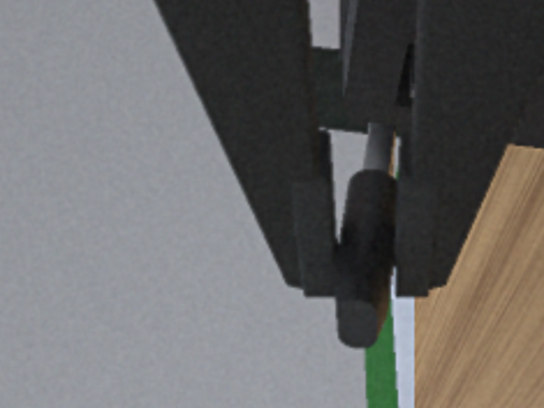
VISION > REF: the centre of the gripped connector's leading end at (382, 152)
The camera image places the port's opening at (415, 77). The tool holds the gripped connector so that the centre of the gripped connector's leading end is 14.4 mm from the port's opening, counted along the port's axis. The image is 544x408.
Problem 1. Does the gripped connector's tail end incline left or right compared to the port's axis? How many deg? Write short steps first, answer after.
Tip at (382, 152)
30 mm back along its center line: (361, 295)
If it were straight, that would be at (382, 304)
The difference has a component of 21.0 px left
At about 6.13 px/mm, that's 21.0 / 6.13 = 3.4 mm
Its tail end leans asin(3.4 / 30) = 7° that way, so its tip points right
So: Left, 7°

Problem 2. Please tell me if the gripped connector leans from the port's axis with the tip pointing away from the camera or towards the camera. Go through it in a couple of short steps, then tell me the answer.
Tip at (382, 152)
30 mm back along its center line: (361, 295)
If it were straight, that would be at (382, 304)
The difference has a component of 8.2 px towards the camera
At about 3.74 px/mm, that's 8.2 / 3.74 = 2.2 mm
Its tail end leans asin(2.2 / 30) = 4° that way, so its tip points away from the camera
So: Away

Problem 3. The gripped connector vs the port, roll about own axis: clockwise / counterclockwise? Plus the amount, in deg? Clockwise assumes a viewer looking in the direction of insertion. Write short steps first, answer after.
Across its tip, its midline runs from (369, 151) to (395, 153)
Matched to the port, that would run from (369, 149) to (394, 155)
So it's rolled about 9° counterclockwise
So: Counterclockwise, 9°

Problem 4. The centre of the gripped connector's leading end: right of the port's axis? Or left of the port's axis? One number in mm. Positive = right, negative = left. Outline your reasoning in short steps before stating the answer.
Tip at (382, 152), port at (415, 77)
Gap along the axis ≈ 14.4 mm
Pushed straight in, it lands at (382, 85)
Its miss has a component of 33.5 px left
Scale that way ≈ 5.65 px/mm
Offset = 33.5 / 5.65 = 5.9 mm
So: -5.9

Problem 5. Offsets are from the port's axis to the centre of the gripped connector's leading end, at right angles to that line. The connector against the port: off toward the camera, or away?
away

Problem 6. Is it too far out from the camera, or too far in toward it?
Too far out from the camera, 1.5 mm.
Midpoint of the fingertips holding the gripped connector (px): (366, 277)
